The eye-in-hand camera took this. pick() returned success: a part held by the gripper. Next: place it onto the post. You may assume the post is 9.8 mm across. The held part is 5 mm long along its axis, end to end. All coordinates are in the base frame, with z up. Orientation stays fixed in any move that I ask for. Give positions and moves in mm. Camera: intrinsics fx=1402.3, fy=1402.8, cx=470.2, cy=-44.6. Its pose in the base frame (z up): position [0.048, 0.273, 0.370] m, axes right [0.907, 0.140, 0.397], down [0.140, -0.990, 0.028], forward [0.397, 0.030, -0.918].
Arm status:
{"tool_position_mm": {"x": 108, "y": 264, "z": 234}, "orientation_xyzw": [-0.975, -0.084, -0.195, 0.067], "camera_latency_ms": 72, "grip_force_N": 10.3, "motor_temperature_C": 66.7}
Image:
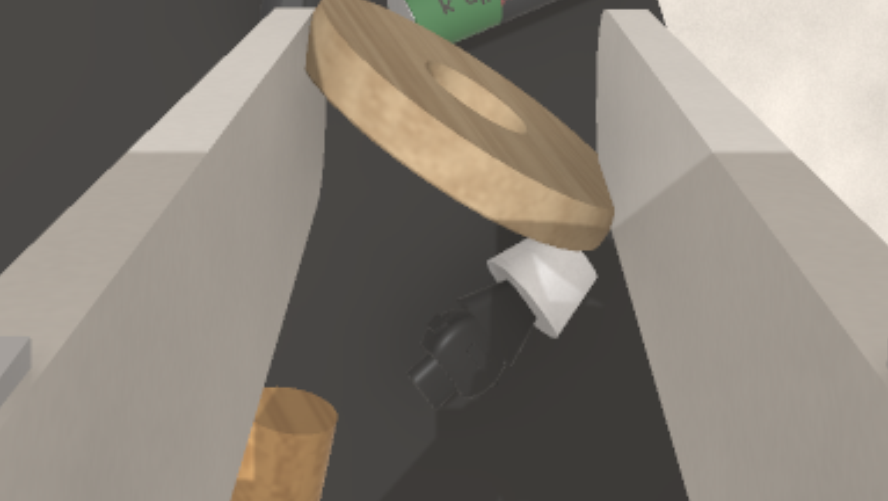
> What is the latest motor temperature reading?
66.7 C
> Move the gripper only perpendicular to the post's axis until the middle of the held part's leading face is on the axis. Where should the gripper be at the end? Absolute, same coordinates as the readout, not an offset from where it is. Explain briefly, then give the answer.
Now at {"x": 108, "y": 264, "z": 234}
Move by {"x": -9, "y": 1, "z": -3}
x: 108 - 9 = 99
y: 264 + 1 = 265
z: 234 - 3 = 231
Answer: {"x": 99, "y": 265, "z": 231}
